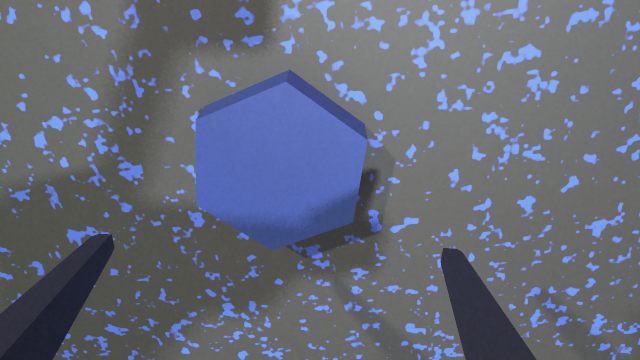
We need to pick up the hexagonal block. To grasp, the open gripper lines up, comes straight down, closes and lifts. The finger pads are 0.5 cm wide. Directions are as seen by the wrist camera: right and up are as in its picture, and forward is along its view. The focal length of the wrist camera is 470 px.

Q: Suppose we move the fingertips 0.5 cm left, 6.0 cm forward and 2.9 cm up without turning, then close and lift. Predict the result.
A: It's held firmly, and lifts cleanly.

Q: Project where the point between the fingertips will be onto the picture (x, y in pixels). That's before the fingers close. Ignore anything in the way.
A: (278, 146)

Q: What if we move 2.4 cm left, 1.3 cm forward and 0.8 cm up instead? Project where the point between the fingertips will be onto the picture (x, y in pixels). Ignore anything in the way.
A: (193, 209)

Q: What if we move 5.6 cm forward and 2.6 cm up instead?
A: (291, 154)

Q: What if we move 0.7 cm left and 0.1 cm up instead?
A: (248, 242)

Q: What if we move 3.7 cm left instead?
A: (121, 247)
